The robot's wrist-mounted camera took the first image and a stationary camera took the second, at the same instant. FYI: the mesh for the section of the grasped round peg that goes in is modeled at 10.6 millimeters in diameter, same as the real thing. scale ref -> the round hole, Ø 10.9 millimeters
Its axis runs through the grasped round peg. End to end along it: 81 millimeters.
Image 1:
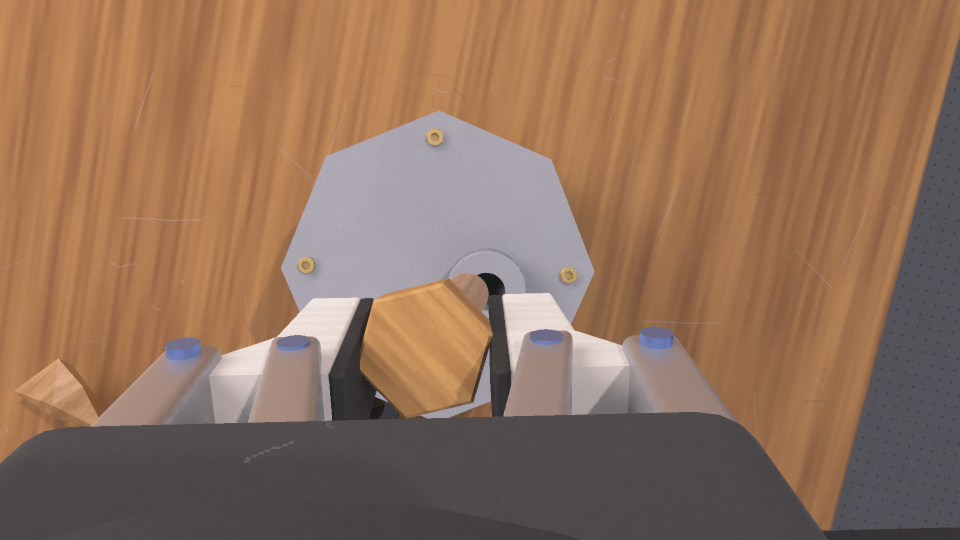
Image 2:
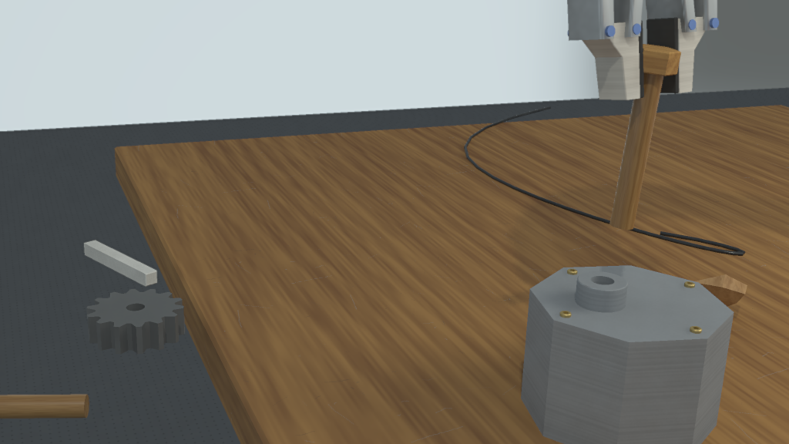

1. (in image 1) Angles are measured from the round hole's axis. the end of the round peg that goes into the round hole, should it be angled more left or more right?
left
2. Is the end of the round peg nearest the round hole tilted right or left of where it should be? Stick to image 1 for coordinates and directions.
right
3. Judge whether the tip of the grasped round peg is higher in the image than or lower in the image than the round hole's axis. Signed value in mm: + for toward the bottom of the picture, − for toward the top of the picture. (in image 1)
-3.1
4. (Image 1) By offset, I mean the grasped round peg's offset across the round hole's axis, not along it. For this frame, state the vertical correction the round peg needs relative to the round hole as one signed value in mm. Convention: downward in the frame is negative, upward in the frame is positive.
-3.1 mm
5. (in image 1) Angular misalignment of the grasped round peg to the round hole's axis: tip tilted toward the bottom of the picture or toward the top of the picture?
Down
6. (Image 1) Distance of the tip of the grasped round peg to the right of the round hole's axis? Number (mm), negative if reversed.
-5.2
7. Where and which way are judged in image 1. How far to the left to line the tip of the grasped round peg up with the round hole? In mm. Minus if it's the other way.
-5.2
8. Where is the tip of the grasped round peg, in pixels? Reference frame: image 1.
(467, 294)
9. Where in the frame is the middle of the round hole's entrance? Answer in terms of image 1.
(486, 291)
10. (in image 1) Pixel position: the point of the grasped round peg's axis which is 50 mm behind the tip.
(445, 322)
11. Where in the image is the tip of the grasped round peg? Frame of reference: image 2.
(621, 225)
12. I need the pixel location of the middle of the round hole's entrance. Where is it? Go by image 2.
(602, 280)
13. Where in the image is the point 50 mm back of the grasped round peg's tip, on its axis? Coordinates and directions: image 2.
(642, 117)
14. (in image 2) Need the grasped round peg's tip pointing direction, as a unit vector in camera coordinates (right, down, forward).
[-0.11, 0.94, 0.31]
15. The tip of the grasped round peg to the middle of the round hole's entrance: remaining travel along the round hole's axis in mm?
26.8 mm
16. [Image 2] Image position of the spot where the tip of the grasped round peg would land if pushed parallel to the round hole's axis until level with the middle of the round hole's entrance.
(615, 280)
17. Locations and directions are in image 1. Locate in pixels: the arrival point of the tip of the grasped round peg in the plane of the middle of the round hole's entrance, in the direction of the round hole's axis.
(468, 280)
